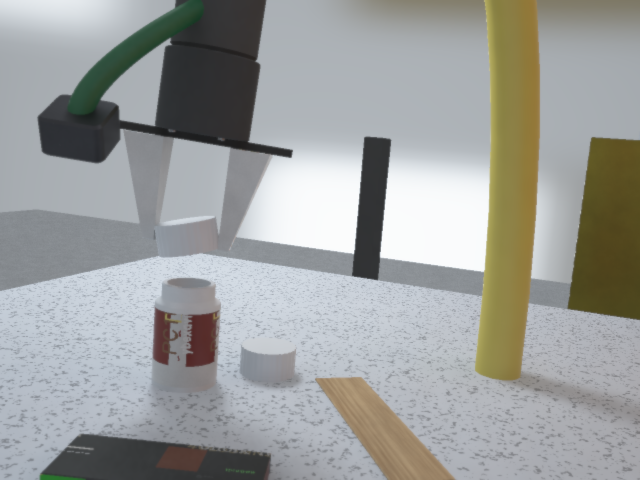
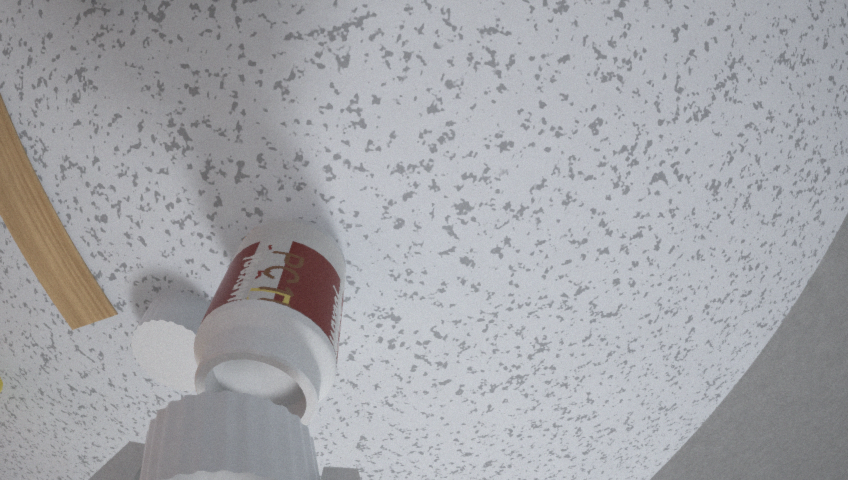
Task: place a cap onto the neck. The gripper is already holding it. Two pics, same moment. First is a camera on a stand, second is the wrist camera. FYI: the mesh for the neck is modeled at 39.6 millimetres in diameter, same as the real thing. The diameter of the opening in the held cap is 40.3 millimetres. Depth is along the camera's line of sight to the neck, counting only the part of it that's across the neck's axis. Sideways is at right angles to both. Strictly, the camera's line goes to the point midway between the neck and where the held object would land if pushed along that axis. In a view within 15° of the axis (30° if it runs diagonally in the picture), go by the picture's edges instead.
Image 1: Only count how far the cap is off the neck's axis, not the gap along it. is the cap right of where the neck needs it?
no

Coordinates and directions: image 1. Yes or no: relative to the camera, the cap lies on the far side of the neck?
No

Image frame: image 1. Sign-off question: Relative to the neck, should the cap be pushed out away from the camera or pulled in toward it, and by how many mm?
Out away from the camera, 6.2 mm

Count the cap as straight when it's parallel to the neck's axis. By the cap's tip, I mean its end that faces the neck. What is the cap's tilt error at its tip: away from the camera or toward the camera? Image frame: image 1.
The tip is off by 2° toward the camera.

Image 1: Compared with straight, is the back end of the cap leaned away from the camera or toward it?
Away from the camera

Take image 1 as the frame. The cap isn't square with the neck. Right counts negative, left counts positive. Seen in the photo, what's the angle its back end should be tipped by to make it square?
-12°

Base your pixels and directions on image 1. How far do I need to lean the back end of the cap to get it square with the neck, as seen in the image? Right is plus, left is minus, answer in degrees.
12°
